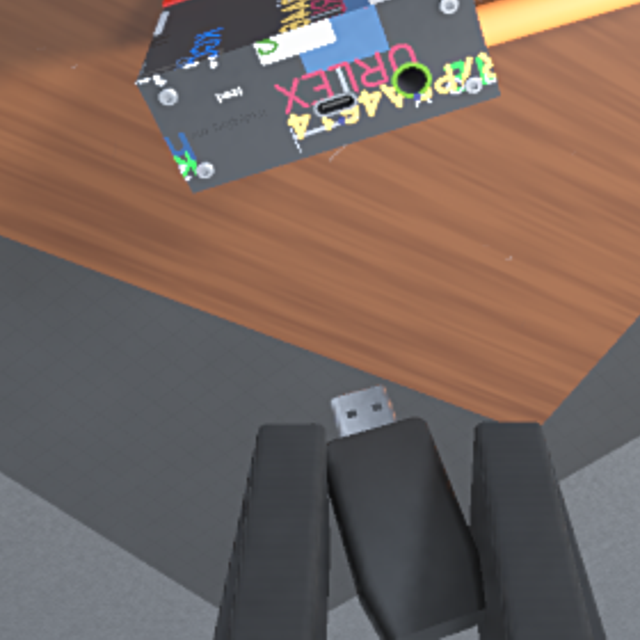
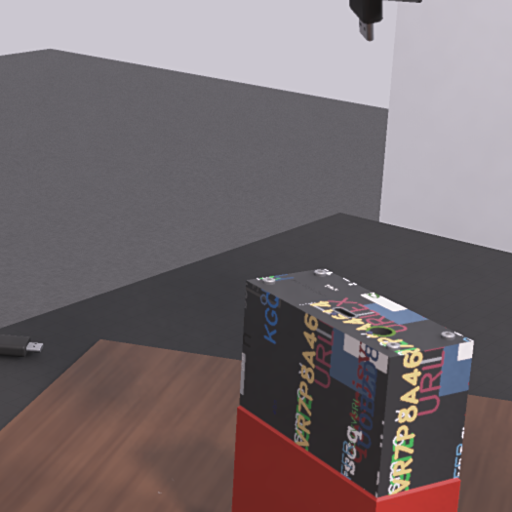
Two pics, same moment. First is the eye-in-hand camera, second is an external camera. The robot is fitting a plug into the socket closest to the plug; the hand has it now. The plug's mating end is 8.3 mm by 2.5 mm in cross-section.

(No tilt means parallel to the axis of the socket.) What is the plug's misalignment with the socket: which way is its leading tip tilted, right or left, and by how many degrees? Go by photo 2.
Right, 6 degrees
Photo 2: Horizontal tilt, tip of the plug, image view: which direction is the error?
Right
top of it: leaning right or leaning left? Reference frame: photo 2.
left
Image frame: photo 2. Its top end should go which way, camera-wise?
Away from the camera.
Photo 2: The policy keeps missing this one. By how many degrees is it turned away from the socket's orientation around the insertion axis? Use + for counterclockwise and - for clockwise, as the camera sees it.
-18°
